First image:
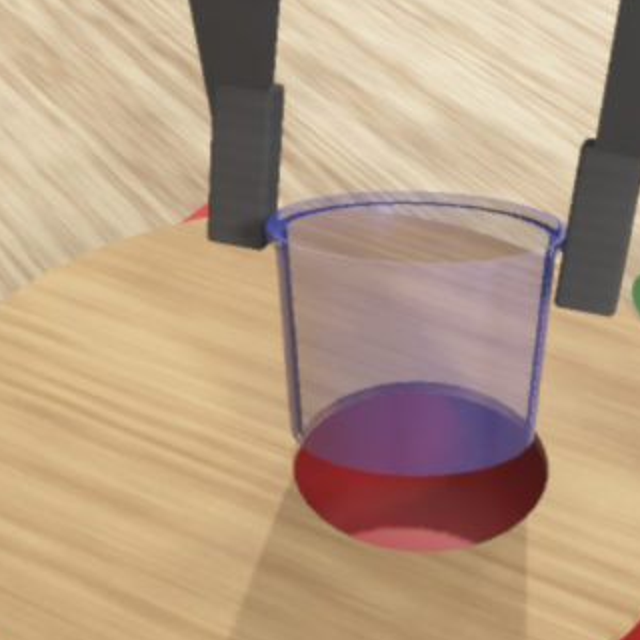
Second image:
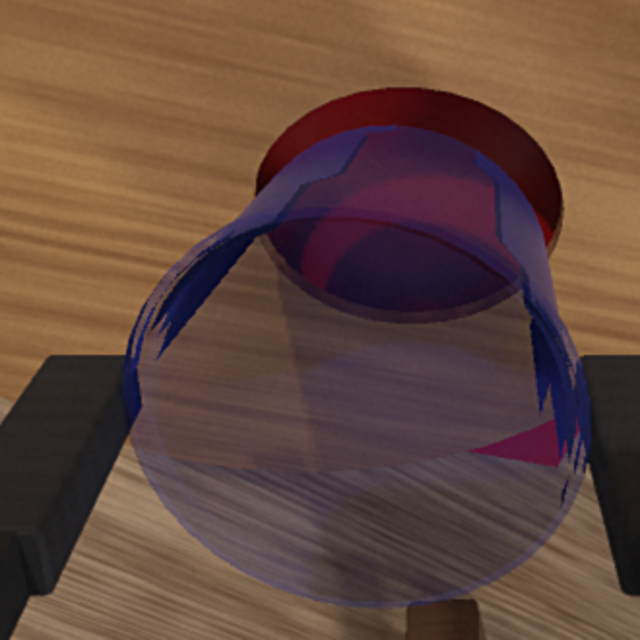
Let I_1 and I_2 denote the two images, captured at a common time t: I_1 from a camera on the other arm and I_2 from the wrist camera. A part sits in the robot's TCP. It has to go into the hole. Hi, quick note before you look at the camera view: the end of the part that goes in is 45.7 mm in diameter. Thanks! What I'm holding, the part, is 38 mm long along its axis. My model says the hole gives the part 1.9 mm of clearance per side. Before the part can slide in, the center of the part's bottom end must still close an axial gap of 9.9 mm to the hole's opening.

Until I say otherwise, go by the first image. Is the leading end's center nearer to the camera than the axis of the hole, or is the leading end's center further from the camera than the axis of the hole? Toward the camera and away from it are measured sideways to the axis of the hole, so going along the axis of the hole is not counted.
Nearer

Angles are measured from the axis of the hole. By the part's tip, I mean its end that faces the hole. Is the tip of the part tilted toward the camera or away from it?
toward

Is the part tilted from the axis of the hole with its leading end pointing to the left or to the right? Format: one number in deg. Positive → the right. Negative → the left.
1
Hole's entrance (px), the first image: (421, 460)
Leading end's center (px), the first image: (413, 425)
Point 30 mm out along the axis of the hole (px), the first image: (426, 333)
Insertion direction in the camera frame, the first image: [-0.05, 0.72, 0.69]
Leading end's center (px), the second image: (395, 269)
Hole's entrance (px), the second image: (407, 218)
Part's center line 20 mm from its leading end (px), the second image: (375, 339)
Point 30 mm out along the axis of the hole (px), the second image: (399, 368)
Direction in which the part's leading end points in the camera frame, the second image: [0.10, -0.33, 0.94]
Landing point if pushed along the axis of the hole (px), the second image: (398, 225)
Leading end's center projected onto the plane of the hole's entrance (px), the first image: (411, 464)
